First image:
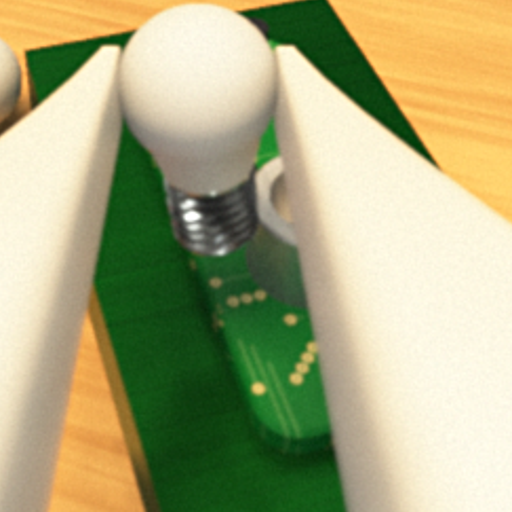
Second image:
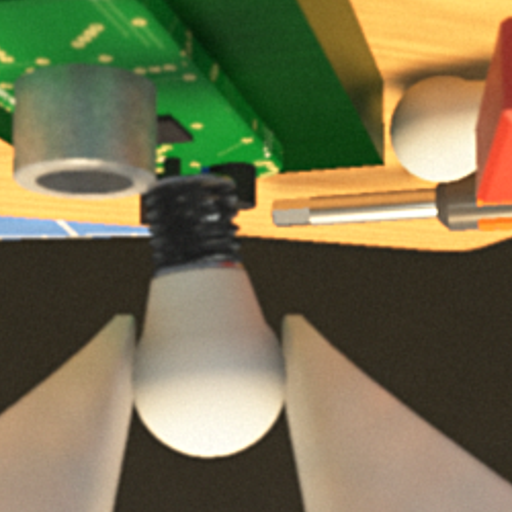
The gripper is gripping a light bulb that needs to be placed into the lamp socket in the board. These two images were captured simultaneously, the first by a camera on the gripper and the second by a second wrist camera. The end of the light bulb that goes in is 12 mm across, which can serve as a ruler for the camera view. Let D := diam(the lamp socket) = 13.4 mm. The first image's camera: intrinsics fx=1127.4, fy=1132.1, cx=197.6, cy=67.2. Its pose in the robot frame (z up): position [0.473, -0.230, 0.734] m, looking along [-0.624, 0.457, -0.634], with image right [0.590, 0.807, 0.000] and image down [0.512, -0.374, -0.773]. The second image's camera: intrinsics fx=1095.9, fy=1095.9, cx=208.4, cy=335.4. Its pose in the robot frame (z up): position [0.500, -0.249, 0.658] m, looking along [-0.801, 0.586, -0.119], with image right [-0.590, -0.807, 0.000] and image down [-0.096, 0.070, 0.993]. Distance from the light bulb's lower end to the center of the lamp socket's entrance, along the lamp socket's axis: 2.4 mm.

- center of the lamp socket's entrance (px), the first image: [316, 195]
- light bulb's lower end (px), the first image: [216, 224]
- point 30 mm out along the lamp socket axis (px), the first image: [332, 25]
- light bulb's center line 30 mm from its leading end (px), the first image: [193, 50]
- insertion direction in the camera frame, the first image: [0.00, 0.77, 0.63]
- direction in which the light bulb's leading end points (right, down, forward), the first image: [0.10, 0.77, 0.63]
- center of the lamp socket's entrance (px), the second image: [84, 182]
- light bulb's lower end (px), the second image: [189, 185]
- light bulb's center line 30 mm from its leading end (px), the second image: [213, 420]
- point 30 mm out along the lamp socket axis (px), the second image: [81, 405]
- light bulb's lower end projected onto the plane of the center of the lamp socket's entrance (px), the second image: [189, 167]
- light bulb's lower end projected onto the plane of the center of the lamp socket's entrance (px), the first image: [216, 236]

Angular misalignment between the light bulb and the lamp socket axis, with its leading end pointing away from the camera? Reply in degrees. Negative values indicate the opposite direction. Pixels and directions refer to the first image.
1

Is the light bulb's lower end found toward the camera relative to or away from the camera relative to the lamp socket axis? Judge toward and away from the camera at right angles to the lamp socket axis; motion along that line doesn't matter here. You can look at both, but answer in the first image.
toward

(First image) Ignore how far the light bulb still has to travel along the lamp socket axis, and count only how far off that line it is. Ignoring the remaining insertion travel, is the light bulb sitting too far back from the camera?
No.

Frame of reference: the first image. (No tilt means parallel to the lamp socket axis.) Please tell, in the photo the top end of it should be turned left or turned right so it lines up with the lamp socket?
right

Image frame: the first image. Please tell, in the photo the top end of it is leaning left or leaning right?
left

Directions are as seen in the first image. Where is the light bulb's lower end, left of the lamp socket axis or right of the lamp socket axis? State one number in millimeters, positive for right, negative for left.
-13.5

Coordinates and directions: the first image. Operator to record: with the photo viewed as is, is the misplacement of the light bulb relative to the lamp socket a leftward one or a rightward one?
Leftward

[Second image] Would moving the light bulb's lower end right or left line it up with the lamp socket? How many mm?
left, 13.7 mm
